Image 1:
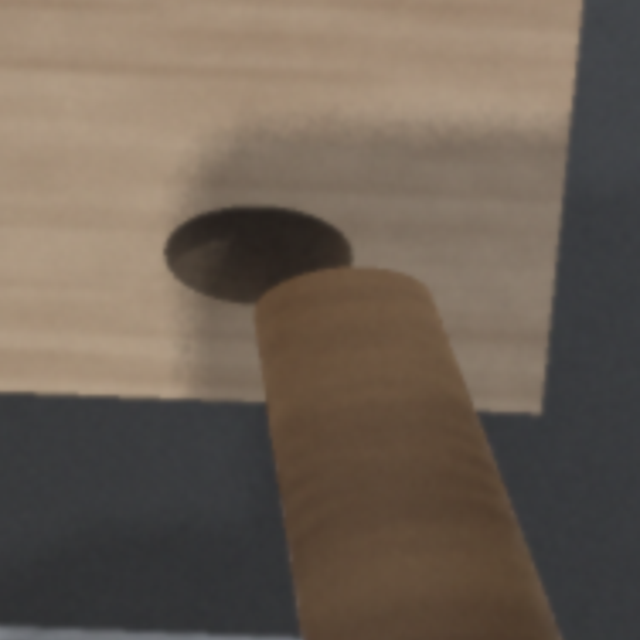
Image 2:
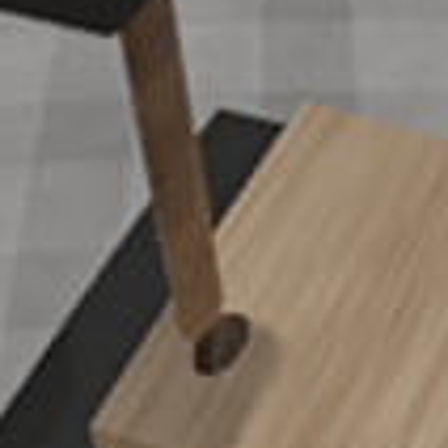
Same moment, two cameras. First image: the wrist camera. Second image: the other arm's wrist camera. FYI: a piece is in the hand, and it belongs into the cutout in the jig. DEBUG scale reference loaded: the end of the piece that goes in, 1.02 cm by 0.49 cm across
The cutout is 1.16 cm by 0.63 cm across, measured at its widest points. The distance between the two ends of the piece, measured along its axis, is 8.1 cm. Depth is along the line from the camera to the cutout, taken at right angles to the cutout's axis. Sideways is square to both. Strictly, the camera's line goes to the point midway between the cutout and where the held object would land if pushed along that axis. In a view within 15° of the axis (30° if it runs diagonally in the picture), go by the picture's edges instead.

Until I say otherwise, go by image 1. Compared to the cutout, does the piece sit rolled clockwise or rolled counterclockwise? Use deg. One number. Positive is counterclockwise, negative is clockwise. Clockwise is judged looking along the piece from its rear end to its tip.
9

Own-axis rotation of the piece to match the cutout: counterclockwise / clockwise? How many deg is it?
clockwise, 9°

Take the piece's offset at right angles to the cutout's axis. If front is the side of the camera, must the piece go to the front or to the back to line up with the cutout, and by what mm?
To the front, 1.6 mm.

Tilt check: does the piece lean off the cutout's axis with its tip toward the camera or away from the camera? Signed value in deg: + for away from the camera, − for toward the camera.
-4

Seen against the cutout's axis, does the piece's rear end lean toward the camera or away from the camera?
away

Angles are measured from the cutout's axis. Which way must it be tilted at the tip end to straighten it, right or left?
left

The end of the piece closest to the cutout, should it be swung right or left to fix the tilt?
It should be swung left.
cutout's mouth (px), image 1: [258, 255]
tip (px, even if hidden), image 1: [341, 304]
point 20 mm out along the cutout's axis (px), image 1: [288, 355]
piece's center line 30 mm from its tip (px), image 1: [406, 552]
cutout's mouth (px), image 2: [221, 343]
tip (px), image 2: [201, 313]
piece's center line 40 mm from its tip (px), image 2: [149, 37]
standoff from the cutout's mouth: 9.6 mm
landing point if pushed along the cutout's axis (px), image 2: [206, 365]
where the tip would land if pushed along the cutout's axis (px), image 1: [323, 260]

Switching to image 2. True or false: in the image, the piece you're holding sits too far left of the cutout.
True

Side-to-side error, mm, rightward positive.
-2.1 mm
